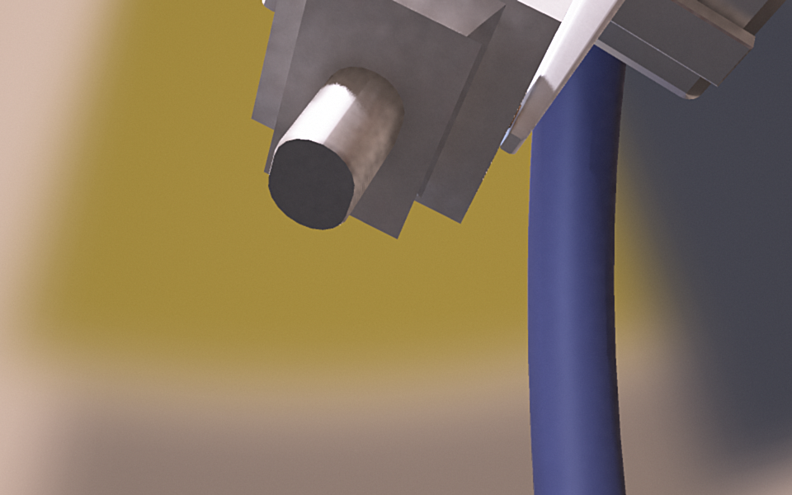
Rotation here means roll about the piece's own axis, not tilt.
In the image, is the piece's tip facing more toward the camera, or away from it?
toward

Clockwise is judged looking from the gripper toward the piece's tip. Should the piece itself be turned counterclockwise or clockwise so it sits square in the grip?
counterclockwise
